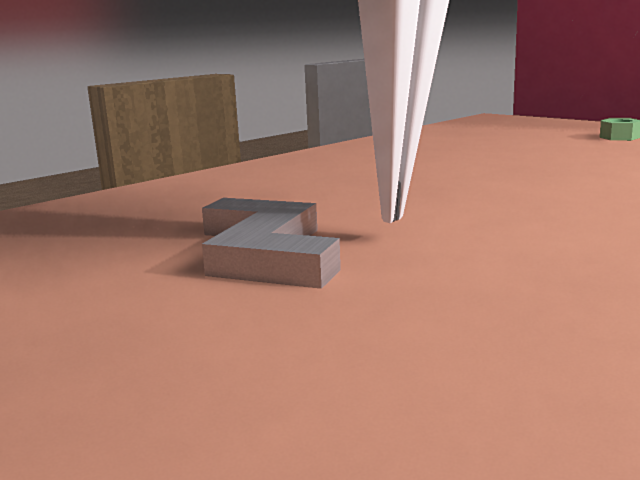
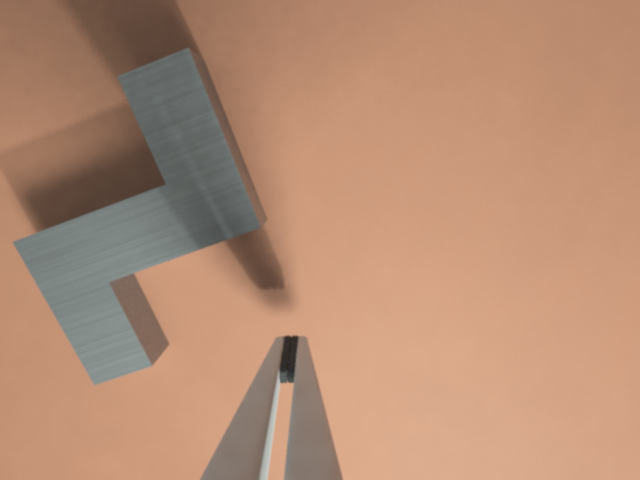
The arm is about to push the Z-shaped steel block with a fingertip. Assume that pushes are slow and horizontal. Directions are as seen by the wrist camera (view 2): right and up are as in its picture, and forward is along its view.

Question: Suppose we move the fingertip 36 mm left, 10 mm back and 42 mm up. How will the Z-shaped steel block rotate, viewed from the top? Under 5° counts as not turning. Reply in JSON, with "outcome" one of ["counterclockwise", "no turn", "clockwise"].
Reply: {"outcome": "counterclockwise"}
